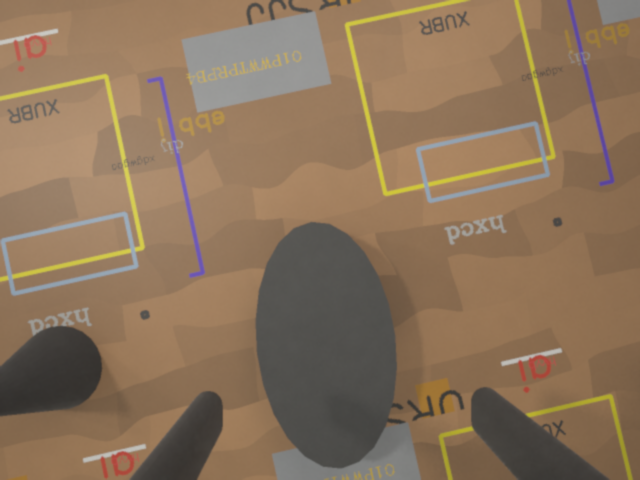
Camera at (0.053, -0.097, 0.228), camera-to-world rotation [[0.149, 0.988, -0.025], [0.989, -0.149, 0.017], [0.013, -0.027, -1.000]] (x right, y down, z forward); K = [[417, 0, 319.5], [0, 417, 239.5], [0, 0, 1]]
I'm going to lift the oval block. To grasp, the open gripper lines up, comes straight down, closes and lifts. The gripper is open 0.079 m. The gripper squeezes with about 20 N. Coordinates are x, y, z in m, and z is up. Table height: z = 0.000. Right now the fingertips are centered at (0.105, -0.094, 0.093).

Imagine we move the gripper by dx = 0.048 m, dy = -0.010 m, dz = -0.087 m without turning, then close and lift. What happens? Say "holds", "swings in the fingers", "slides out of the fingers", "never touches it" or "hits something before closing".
slides out of the fingers

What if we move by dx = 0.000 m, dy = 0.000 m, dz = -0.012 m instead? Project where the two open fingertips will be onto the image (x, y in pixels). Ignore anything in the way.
(231, 400) and (457, 397)

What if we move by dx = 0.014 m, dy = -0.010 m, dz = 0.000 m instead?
(199, 463) and (446, 459)

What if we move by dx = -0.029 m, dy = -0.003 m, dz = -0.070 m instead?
(240, 300) and (402, 298)

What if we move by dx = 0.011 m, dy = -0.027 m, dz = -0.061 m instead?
(197, 395) and (367, 393)
